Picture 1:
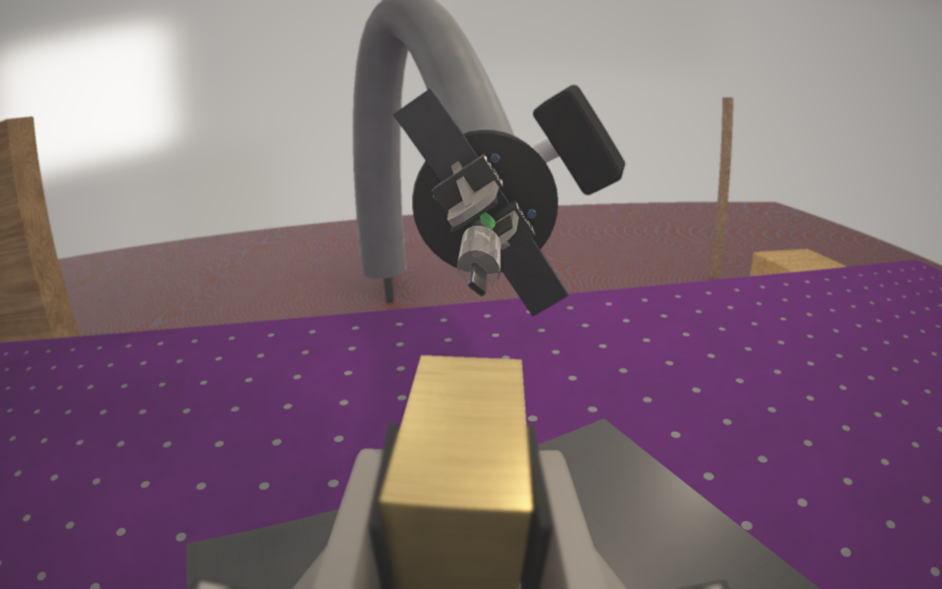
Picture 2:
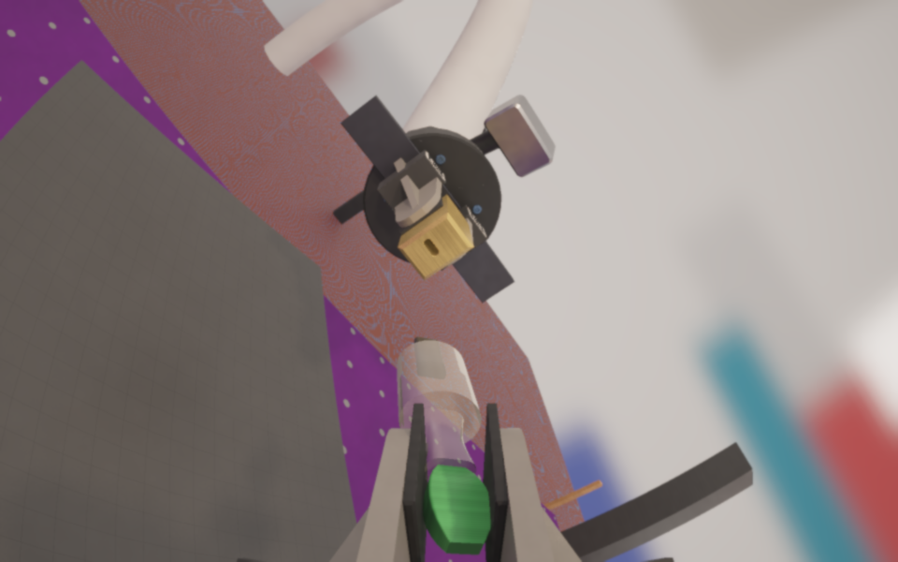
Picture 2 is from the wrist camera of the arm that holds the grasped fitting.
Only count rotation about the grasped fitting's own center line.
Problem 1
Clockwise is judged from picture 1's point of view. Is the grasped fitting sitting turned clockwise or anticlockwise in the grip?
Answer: anticlockwise
